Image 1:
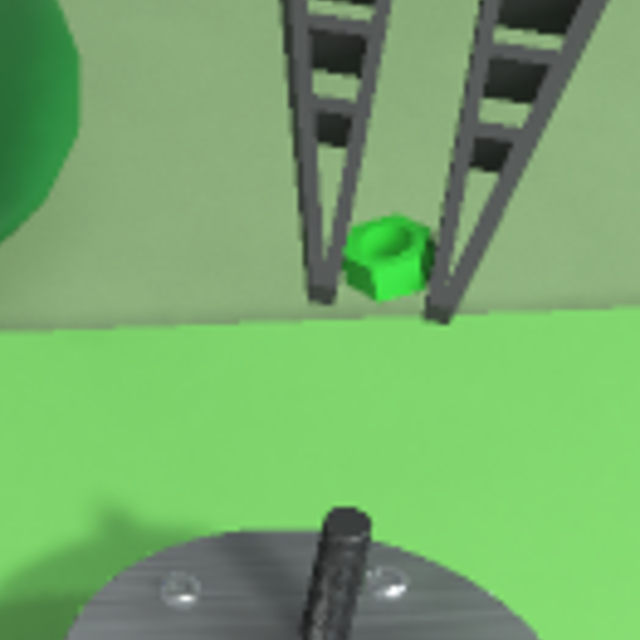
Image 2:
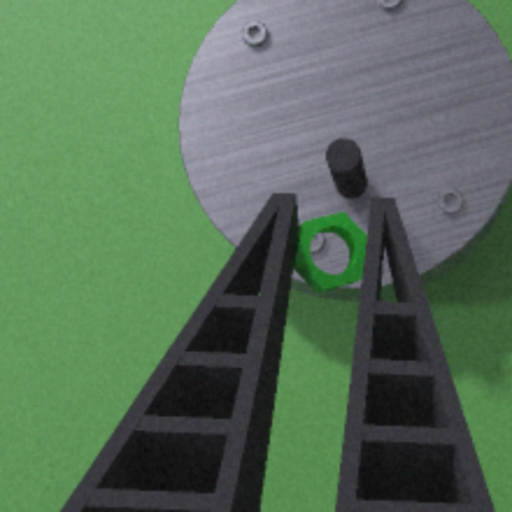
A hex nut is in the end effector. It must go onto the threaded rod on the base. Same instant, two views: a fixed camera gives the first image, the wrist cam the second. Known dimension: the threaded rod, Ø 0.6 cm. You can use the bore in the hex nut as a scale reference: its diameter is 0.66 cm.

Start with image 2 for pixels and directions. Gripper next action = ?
Swing the hex nut's rear end 17° left, pivoting on its leading end. Shift the hex nut 20.6 mm up in the image. Then guide it straight on.
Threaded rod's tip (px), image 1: (348,521)
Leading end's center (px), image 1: (391,275)
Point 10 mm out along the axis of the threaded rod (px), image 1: (361,460)
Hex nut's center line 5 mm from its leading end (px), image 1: (386,242)
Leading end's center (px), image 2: (326,255)
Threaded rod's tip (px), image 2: (343,154)
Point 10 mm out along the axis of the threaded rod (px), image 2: (338,137)
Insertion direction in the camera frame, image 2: [-0.02, 0.20, 0.98]
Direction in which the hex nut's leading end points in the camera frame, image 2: [-0.31, 0.17, 0.94]
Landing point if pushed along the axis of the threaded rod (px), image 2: (338,279)
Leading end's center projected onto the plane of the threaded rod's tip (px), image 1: (363,408)
